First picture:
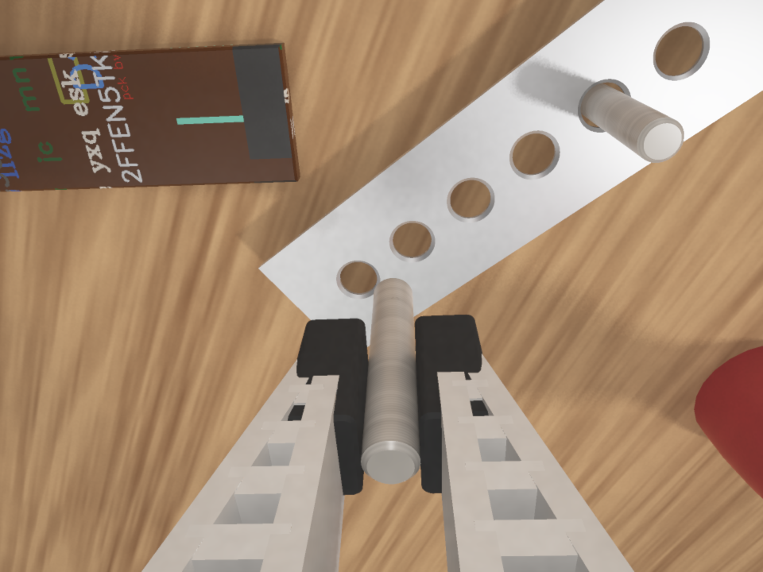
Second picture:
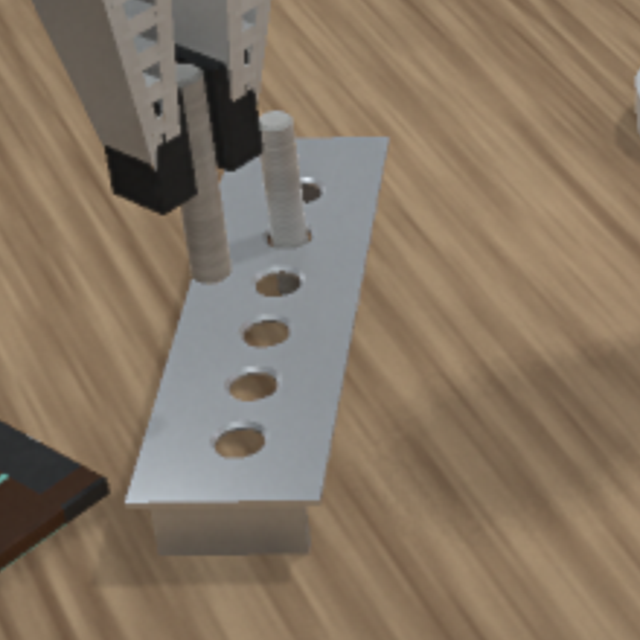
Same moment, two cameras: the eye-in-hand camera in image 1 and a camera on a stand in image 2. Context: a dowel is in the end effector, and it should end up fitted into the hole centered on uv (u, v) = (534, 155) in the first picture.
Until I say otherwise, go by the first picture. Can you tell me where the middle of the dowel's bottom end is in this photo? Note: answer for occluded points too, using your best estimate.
(393, 293)
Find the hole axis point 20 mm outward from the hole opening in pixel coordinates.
(559, 187)
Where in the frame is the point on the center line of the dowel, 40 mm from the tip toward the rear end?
(390, 457)
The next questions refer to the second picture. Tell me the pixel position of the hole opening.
(277, 281)
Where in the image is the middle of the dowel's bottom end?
(211, 275)
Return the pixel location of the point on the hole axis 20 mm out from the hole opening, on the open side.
(266, 195)
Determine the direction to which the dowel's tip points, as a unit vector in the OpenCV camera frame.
[0.02, 0.84, 0.54]
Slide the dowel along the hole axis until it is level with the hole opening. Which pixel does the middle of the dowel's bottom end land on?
(230, 391)
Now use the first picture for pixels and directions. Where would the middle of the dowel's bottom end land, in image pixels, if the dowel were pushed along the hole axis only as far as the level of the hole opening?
(393, 235)
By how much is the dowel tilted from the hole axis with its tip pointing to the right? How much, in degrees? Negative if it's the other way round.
0
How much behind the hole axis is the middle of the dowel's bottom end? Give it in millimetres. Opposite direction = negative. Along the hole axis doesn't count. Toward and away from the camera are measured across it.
8
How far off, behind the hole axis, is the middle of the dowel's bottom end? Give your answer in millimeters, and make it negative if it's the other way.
8
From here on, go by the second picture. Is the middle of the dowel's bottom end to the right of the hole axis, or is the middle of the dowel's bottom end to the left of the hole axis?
Left
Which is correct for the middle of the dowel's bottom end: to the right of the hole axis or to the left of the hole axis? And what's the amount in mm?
Left, 12 mm
